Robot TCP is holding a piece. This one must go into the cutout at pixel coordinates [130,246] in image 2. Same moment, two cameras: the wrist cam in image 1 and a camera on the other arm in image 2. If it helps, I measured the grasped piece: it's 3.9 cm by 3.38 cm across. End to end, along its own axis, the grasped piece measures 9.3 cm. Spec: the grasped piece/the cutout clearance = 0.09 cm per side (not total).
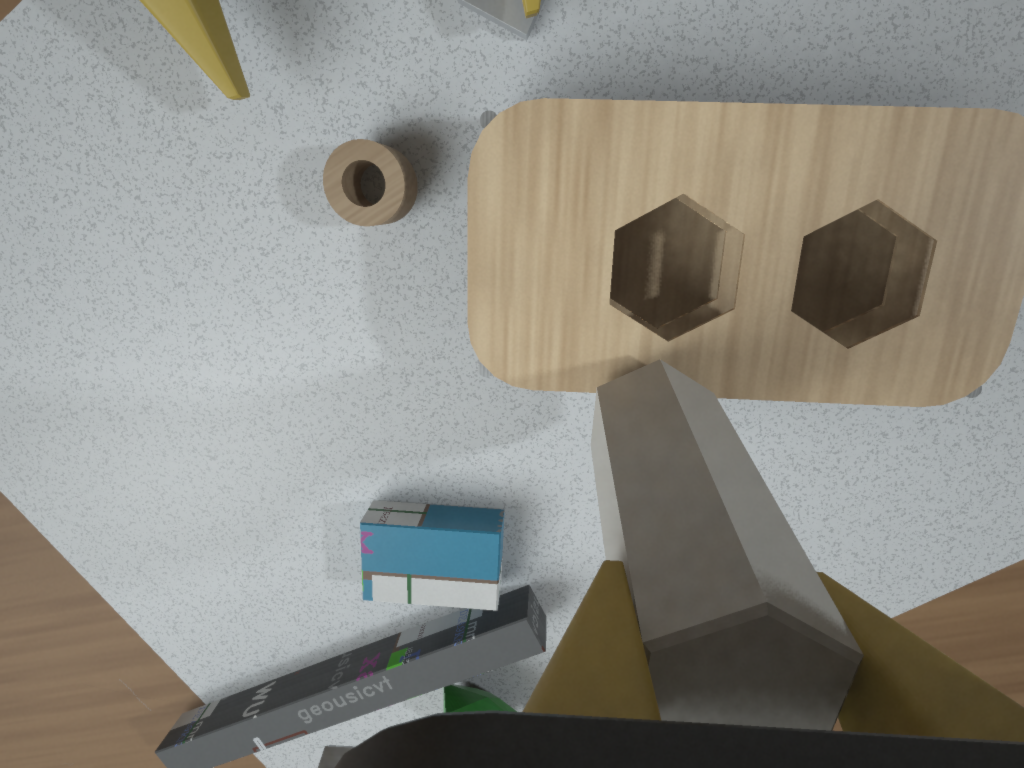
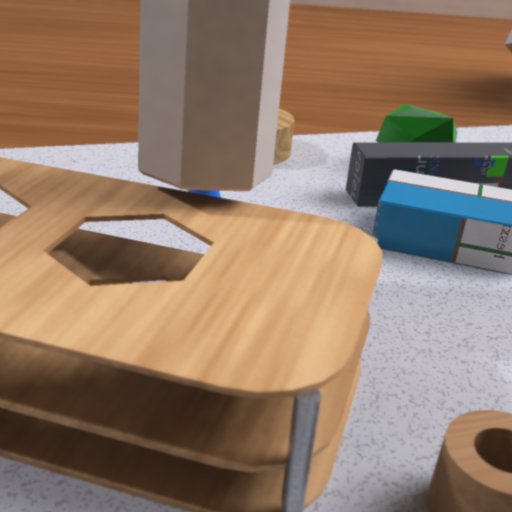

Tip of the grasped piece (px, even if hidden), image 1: [650, 417]
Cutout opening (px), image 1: [675, 270]
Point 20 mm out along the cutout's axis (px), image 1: [691, 278]
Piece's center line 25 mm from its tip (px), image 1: [665, 464]
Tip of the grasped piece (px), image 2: [206, 176]
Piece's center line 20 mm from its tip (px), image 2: [210, 103]
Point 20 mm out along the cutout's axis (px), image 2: [127, 166]
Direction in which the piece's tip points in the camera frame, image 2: [-0.08, 0.89, 0.44]
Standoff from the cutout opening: 2.9 mm
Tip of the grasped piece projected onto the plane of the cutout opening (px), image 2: [205, 185]
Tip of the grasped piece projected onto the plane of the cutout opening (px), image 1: [648, 414]

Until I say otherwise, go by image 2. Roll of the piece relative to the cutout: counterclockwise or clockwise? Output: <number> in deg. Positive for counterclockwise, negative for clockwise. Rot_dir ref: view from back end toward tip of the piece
-1

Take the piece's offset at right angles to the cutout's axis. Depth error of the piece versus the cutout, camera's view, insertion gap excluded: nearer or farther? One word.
farther

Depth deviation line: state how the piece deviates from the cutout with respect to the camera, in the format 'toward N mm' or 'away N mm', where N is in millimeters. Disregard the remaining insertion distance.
away 38.5 mm

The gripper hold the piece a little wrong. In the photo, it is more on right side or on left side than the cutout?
Right side

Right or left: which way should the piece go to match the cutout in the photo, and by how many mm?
Left, 19.7 mm

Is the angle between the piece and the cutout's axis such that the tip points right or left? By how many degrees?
2° left

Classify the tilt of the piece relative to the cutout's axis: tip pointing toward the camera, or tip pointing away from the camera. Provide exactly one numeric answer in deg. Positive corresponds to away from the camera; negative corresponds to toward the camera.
-8

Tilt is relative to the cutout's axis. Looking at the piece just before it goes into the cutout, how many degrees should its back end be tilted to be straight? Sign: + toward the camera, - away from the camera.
+8°
